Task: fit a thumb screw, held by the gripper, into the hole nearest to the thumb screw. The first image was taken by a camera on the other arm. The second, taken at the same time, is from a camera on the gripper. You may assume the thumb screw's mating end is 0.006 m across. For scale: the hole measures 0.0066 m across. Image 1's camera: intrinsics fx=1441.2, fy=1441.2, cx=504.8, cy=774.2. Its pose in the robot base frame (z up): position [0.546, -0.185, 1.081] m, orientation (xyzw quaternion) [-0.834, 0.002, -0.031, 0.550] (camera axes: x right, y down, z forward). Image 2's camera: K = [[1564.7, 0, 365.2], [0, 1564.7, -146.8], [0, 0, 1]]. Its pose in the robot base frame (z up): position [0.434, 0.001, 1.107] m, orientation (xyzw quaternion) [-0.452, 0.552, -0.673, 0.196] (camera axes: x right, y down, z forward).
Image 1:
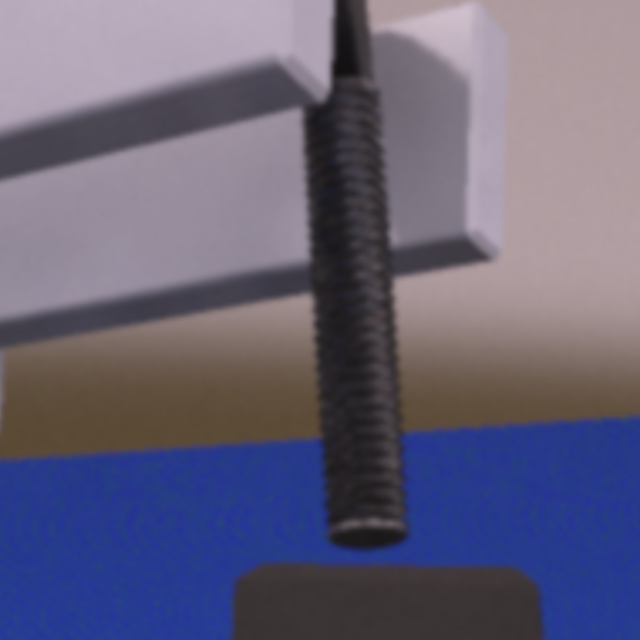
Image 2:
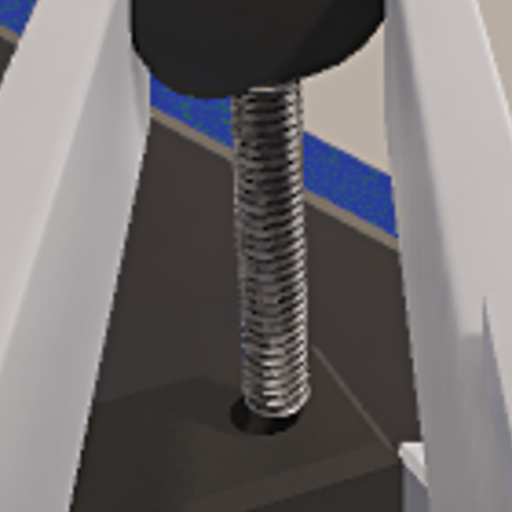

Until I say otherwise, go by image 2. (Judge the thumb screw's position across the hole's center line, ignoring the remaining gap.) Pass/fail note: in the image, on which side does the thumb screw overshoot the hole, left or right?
Right
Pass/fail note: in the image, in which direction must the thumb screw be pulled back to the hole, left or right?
Left
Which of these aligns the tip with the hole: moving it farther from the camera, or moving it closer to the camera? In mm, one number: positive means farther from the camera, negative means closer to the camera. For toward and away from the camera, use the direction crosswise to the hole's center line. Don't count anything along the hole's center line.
2.6
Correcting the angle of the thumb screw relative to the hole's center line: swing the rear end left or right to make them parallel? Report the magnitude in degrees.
1° right
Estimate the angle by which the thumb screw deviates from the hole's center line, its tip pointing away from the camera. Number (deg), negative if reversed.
6
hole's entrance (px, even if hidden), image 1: (406, 589)
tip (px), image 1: (368, 539)
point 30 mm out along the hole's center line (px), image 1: (420, 171)
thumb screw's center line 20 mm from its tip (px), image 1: (351, 267)
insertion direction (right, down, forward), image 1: [-0.03, 1.00, -0.07]
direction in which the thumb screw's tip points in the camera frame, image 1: [0.07, 0.99, -0.13]
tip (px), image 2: (276, 396)
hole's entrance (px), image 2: (265, 412)
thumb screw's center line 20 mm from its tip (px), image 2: (269, 208)
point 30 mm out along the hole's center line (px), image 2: (257, 111)
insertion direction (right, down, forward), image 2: [0.00, 0.96, 0.28]
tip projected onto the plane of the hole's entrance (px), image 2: (277, 429)
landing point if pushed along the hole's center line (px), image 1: (366, 588)
